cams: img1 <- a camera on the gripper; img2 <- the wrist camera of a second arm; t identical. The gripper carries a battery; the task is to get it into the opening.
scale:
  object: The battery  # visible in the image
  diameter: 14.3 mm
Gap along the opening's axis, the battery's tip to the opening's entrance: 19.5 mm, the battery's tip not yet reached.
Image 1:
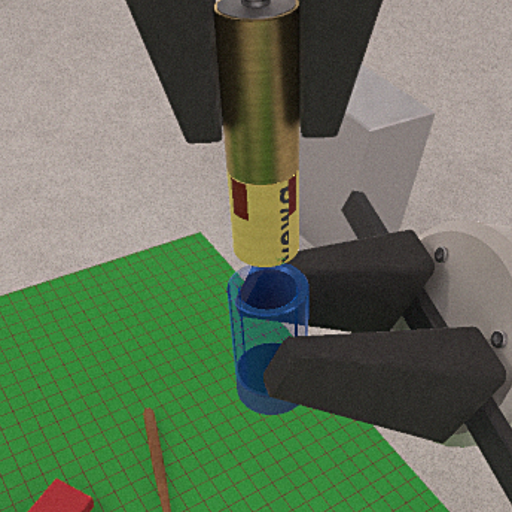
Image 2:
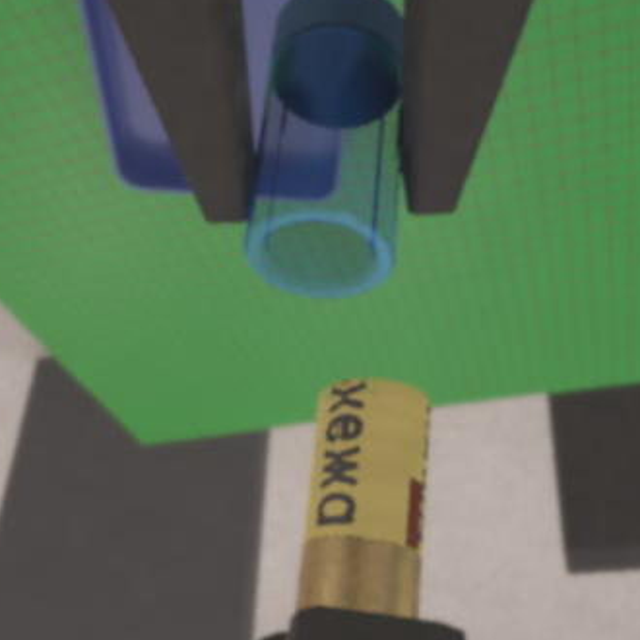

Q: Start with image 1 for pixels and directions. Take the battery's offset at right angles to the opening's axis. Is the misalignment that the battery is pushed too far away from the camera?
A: No

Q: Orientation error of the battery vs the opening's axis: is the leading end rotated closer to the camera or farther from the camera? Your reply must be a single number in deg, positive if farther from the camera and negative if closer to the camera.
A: -1

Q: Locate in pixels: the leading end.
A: [266, 247]

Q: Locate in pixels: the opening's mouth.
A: [267, 286]

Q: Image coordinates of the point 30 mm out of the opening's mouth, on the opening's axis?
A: [263, 182]

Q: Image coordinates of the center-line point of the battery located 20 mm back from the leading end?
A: [262, 165]

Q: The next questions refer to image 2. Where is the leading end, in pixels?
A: [375, 401]

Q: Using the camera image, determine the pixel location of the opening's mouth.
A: [318, 258]

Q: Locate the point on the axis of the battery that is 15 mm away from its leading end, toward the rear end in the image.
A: [365, 513]

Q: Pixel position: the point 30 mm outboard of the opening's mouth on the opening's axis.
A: [297, 466]

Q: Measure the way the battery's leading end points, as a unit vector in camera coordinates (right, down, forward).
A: [0.11, -0.92, 0.37]

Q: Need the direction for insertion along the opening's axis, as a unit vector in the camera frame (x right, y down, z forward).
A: [0.09, -0.93, 0.37]

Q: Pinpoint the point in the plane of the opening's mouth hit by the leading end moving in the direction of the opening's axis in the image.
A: [383, 272]

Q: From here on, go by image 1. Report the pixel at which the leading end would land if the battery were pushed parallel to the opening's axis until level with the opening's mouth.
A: [268, 312]

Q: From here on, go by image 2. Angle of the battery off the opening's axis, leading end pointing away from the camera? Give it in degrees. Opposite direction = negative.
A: 0

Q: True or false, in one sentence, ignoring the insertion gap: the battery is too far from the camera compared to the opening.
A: True, it is too far from the camera.

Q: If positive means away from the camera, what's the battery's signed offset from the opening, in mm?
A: +2.1 mm
